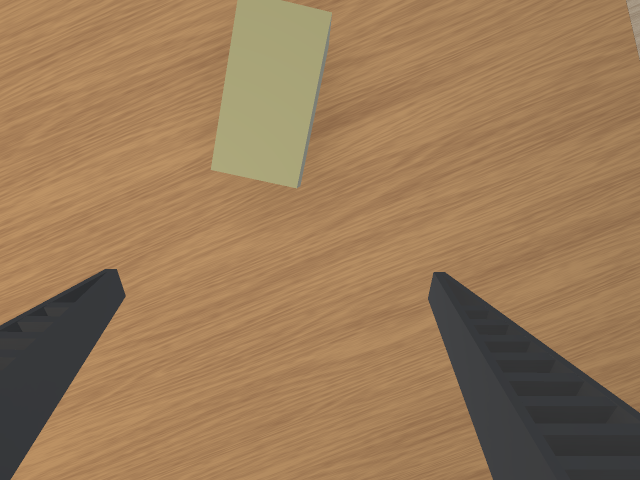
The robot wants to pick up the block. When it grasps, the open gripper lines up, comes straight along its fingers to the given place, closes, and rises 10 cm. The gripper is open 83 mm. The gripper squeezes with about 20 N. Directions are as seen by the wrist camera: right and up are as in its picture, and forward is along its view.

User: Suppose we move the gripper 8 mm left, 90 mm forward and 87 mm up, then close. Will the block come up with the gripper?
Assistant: Yes

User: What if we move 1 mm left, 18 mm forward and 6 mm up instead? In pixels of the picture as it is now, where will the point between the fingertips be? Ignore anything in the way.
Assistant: (280, 259)
